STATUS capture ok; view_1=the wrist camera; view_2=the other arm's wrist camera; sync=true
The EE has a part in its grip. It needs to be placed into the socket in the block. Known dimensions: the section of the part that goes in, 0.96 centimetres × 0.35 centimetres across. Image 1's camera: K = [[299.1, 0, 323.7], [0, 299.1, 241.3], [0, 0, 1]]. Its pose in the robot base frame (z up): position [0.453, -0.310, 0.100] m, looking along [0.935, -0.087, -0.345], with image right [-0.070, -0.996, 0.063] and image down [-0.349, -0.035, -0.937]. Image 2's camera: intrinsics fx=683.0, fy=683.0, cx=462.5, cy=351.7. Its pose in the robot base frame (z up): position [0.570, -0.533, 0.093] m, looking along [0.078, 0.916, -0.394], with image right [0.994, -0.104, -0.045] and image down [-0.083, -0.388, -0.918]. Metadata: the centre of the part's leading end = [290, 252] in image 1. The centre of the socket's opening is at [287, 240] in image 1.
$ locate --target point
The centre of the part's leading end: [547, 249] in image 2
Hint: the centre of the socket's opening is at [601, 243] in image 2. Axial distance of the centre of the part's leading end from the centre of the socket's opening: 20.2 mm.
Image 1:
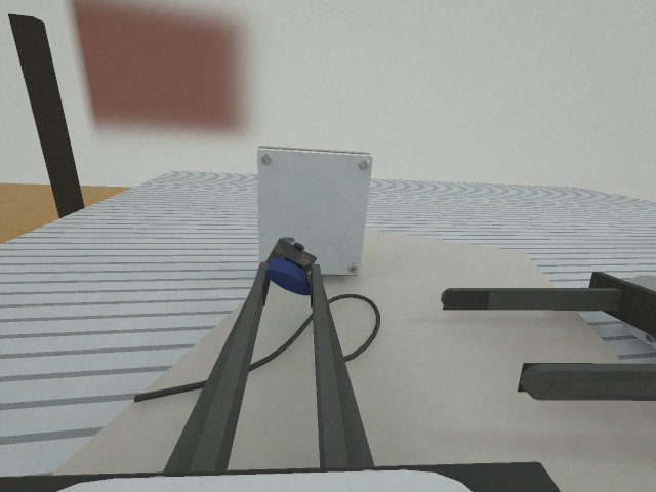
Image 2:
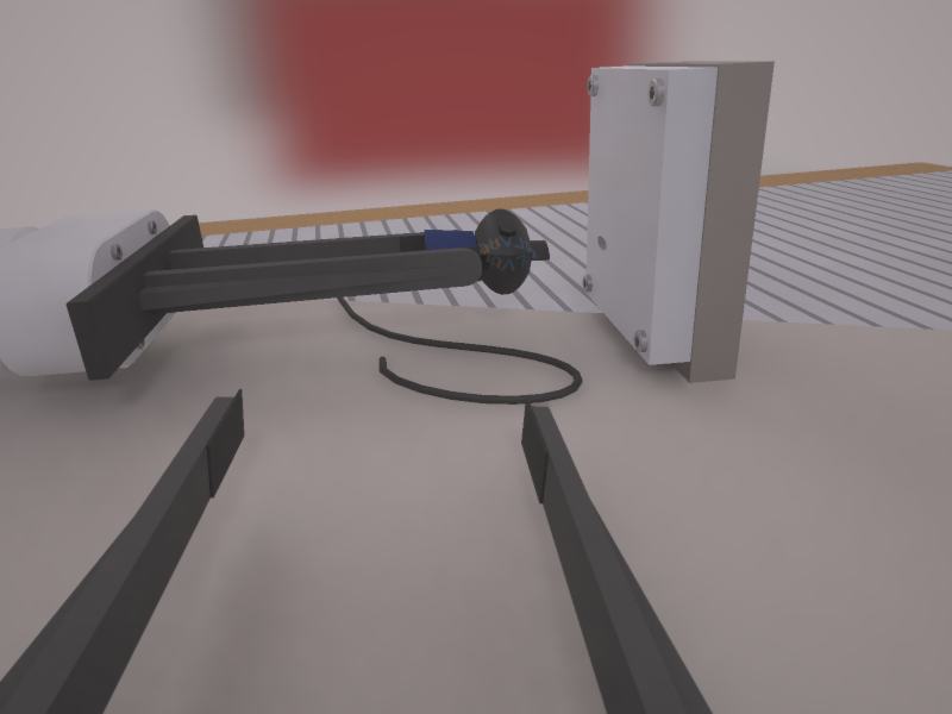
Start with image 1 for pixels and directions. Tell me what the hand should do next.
Tilt the part's back end 2.2 deg farther from the camera, pivoting on its tip. Roll it 27.5 deg counterclockwise, as seen from its back end. Shift the part 2.8 mm left. Then slide it straight in.
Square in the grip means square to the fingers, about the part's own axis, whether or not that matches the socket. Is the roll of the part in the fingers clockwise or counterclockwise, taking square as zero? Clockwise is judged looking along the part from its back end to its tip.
clockwise
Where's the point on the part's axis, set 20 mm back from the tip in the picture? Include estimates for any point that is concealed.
[289, 265]
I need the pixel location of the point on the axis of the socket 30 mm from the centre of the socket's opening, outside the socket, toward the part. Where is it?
[285, 258]
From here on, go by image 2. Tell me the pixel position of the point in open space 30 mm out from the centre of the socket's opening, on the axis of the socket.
[517, 249]
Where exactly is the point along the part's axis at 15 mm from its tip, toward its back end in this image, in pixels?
[504, 251]
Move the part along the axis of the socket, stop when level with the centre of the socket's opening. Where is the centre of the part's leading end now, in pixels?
[604, 245]
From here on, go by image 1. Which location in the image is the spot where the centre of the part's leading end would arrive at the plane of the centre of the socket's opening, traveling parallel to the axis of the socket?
[291, 240]
